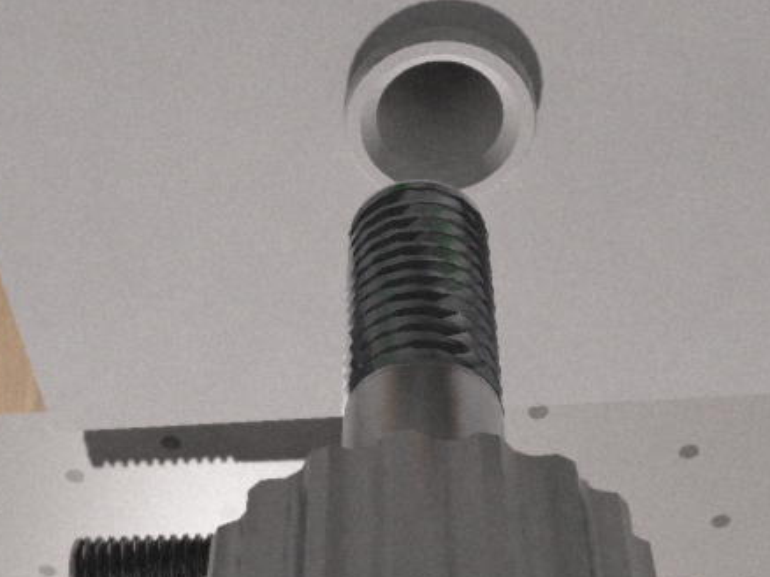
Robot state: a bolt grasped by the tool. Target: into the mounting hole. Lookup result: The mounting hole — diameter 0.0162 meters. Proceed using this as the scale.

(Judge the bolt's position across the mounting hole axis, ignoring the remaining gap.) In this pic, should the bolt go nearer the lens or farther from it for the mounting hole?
Farther

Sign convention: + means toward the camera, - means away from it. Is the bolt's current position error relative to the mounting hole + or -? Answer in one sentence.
The error is +.

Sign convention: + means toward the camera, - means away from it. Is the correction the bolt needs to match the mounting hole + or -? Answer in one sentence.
The correction is -.

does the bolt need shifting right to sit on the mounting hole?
yes

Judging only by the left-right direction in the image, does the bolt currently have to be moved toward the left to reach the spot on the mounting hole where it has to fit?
No

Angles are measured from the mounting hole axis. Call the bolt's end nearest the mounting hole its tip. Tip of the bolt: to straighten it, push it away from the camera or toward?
Toward
